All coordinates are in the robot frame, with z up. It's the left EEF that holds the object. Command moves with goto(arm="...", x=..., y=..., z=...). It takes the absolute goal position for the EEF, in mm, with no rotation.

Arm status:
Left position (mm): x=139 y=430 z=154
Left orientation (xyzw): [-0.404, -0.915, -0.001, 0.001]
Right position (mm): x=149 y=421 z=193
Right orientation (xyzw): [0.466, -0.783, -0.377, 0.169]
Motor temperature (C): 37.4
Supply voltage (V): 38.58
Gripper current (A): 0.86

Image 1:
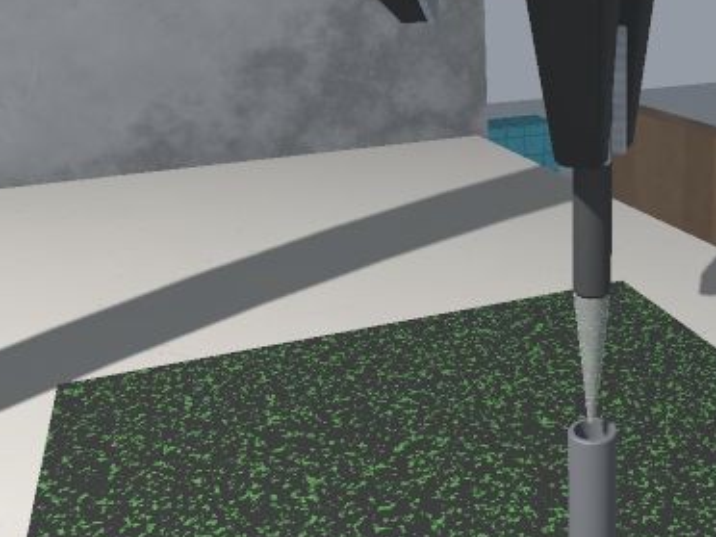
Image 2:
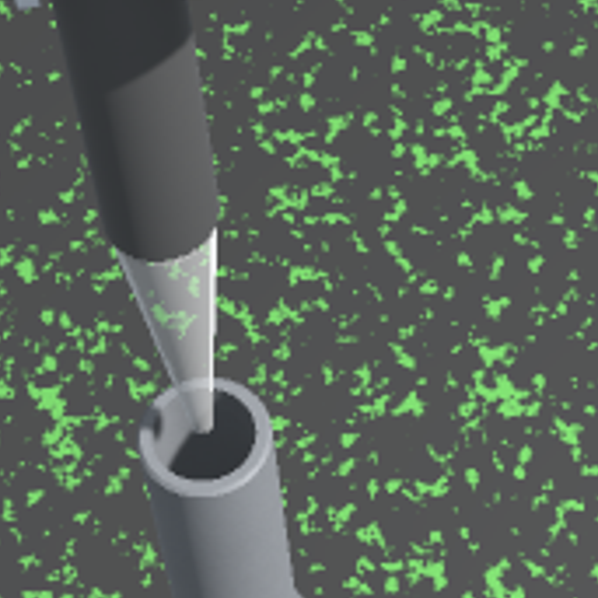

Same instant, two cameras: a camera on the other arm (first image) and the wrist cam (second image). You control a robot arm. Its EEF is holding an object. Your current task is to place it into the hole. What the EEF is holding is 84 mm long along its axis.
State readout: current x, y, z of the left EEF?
x=139 y=430 z=154
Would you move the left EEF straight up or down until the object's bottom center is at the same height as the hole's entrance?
goto(arm="left", x=139, y=430, z=152)
